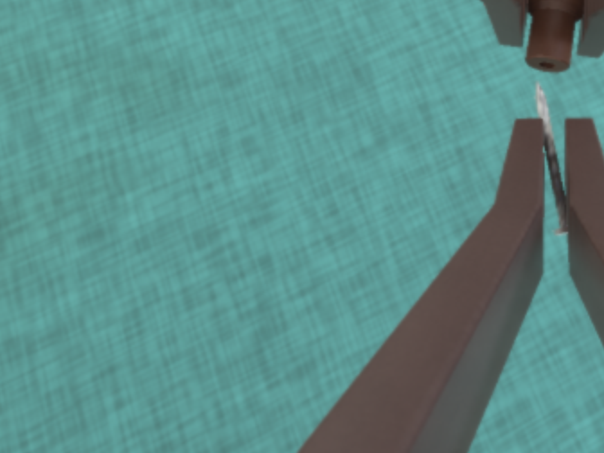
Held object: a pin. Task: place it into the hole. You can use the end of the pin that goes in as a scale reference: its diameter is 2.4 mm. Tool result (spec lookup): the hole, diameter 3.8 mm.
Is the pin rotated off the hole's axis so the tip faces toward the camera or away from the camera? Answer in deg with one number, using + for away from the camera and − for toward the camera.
2
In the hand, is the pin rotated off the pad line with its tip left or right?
left
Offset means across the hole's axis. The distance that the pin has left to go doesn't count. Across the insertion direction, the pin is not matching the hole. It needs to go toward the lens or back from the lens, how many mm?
Back from the lens, 4.4 mm.
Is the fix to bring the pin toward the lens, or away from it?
Away from the lens, 4.4 mm.
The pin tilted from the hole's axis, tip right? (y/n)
no
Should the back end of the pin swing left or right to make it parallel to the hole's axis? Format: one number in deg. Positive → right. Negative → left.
-18
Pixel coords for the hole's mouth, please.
(547, 65)
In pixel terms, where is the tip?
(537, 82)
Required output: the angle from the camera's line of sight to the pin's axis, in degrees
72 deg
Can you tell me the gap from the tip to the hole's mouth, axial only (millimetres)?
5.8 mm
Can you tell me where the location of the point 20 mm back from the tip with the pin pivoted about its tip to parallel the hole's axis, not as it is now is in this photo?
(524, 171)
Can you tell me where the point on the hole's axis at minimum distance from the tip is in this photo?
(543, 88)
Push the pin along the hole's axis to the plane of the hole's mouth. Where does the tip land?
(541, 57)
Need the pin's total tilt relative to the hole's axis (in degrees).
18 deg
